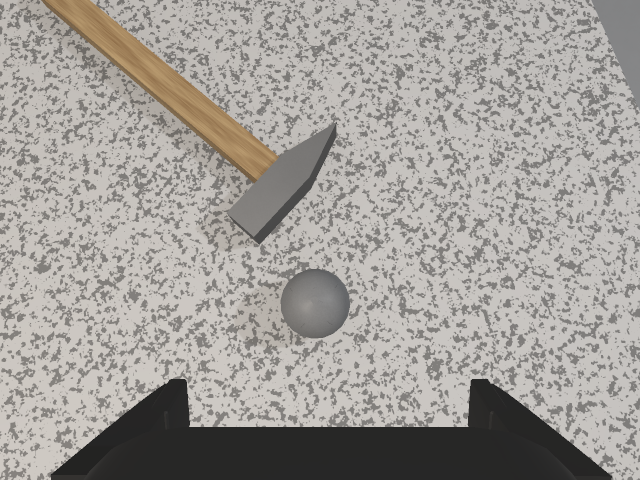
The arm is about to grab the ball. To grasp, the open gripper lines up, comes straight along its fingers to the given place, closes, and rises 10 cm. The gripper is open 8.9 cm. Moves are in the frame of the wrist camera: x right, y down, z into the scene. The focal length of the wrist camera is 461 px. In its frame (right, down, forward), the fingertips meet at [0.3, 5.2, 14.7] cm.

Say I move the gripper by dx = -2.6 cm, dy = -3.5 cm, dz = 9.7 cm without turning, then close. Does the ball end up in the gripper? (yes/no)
no
